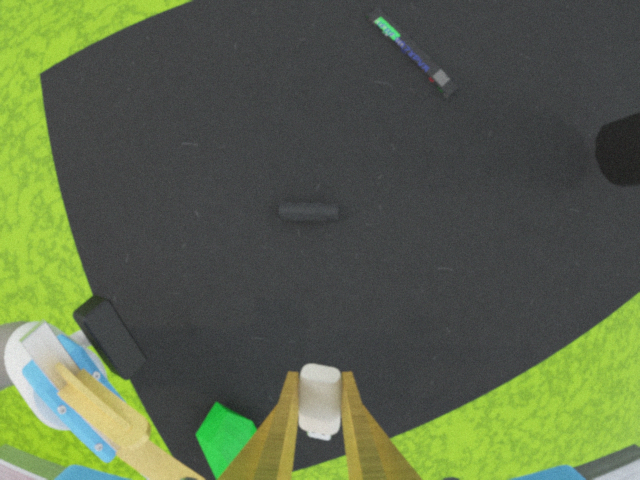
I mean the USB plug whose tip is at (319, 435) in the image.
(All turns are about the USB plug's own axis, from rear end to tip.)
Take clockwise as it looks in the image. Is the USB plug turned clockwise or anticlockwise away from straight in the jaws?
clockwise
